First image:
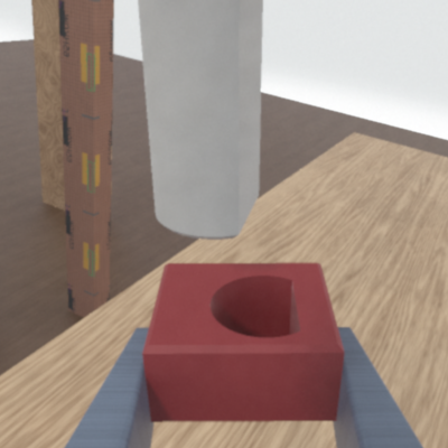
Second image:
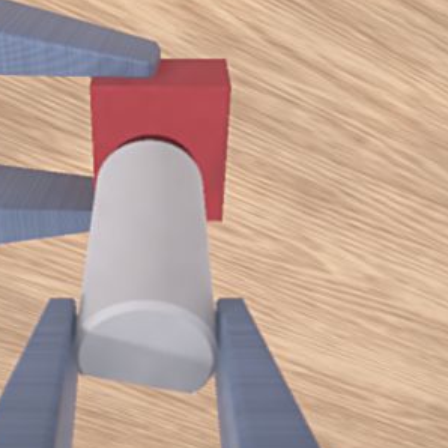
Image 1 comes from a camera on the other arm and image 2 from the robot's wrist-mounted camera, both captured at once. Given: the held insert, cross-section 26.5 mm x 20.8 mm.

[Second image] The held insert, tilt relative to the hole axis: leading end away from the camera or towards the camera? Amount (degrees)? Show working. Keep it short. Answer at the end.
If it were straight, the held insert would be seen about 31° from end-on
It's seen about 31° from end-on
Its tail end leans 31 - 31 = 0°
=> 0 degrees

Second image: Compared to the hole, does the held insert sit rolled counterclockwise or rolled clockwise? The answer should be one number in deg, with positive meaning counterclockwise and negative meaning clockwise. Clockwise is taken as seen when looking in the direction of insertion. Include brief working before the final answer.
Across its leading end, its midline runs from [103, 175] to [195, 193]
Matched to the hole, that would run from [102, 184] to [197, 185]
So it's rolled about 12° clockwise
=> -12

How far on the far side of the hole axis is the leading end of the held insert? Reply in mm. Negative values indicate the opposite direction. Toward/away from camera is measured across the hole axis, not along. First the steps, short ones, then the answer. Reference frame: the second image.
The second image: leading end at [149, 184], hole at [151, 175]
The first image: leading end at [216, 215], hole at [264, 303]
Let g be the gap along the axis, d the offset away from the second image's camera, and s the offset to the right in the second image
s ≈ -0.5 mm
In the second image it looks 2.4 mm out along the axis: 0.5 g + 0.86 d = 2.4
In the first image it looks 19.3 mm out along the axis: 0.83 g + 0.01 d + 0.56 s = 19.3
Solving: g = 23.7 mm, d = -11.0 mm
=> -11.0
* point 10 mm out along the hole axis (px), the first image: [265, 268]
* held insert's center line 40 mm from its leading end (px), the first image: [212, 15]
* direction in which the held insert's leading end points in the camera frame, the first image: [-0.01, 0.87, 0.49]
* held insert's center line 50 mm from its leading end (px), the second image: [146, 320]
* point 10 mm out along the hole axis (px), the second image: [151, 193]
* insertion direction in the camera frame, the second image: [0.05, -0.53, 0.85]
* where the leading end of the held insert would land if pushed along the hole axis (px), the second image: [151, 141]
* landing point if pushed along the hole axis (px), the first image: [219, 304]

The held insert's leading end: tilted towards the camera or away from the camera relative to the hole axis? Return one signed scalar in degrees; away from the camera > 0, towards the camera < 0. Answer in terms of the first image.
-1

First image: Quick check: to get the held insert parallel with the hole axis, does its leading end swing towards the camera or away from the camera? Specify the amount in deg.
away, 1 degree

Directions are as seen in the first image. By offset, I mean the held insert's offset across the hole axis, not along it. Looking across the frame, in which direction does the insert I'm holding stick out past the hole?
To the left.

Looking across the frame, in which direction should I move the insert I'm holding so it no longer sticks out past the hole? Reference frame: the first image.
To the right.
